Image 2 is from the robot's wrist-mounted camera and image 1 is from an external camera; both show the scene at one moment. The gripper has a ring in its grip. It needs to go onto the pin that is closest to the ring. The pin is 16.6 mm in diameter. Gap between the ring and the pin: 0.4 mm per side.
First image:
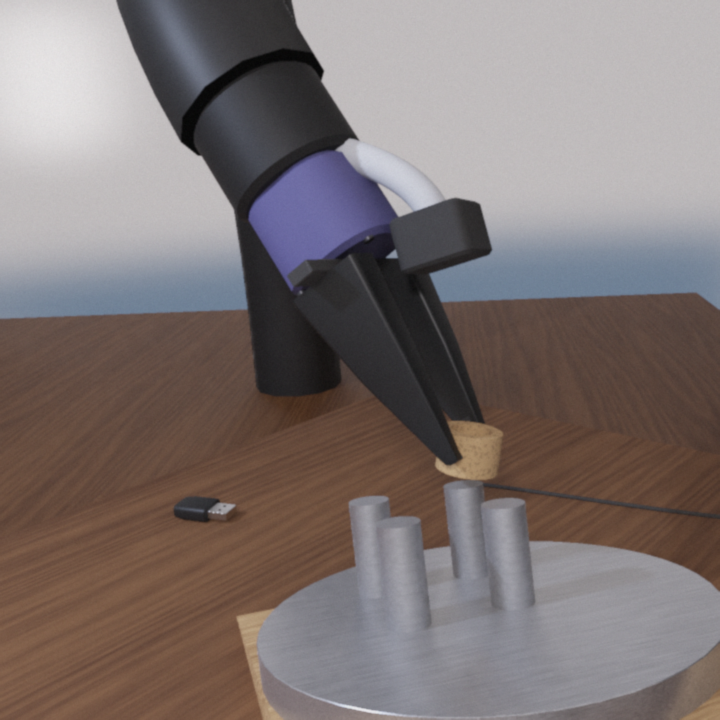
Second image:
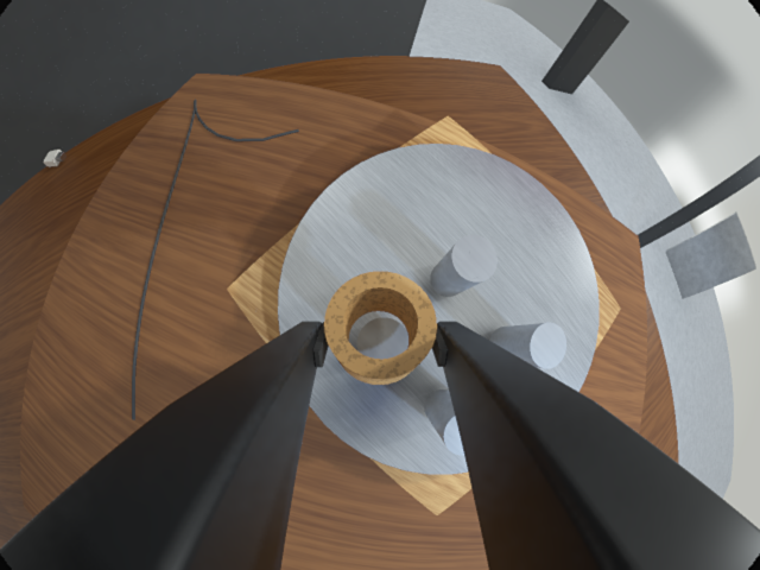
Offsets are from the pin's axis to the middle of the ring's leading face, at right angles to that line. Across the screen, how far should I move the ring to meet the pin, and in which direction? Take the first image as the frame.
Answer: 2 mm to the left
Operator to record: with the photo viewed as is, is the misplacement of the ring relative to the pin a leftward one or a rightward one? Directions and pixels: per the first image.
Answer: Rightward
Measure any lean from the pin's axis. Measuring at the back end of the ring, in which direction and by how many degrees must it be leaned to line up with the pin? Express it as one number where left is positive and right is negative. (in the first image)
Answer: +13°
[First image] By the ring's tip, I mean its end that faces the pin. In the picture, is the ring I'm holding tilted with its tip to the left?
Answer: Yes
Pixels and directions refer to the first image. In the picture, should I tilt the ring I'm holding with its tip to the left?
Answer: No
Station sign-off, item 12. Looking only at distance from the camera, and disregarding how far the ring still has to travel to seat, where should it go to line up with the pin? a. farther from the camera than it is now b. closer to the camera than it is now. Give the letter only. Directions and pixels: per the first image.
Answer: b
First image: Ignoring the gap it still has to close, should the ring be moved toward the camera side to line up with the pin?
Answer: Yes
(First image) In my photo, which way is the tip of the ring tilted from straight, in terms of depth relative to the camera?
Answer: Away from the camera
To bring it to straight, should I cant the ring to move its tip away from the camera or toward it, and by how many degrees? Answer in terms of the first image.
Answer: Tip toward the camera, 6°
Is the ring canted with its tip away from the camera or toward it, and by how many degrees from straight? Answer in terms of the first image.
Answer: Tip away from the camera, 6°
